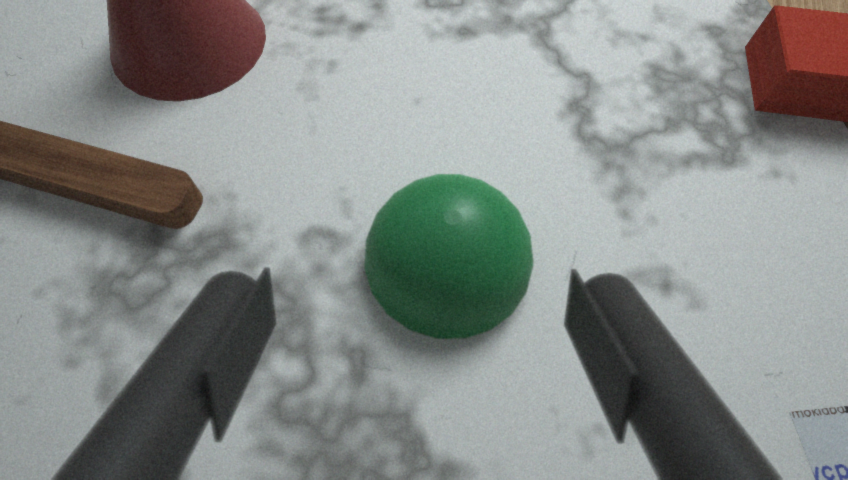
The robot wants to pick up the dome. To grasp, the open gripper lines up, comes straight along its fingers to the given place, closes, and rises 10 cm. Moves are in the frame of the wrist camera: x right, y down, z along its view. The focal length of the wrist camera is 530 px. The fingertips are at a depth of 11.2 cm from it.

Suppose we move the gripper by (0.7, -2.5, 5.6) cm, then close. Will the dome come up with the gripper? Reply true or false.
false

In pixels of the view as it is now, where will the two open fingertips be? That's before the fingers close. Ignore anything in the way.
(344, 196) and (540, 197)

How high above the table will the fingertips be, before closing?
2.7 cm

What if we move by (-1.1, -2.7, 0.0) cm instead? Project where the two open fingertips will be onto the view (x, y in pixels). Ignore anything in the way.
(219, 169) and (513, 171)

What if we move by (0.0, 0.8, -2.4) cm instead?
(231, 362) and (606, 364)
